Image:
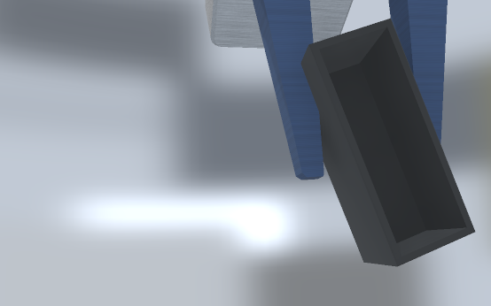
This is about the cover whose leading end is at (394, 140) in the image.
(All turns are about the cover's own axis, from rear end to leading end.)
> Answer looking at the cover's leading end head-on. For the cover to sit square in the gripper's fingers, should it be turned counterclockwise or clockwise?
clockwise
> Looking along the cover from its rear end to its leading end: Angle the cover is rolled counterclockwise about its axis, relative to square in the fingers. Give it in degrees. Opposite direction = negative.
-17
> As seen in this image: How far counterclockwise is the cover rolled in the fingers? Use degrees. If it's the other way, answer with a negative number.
+17
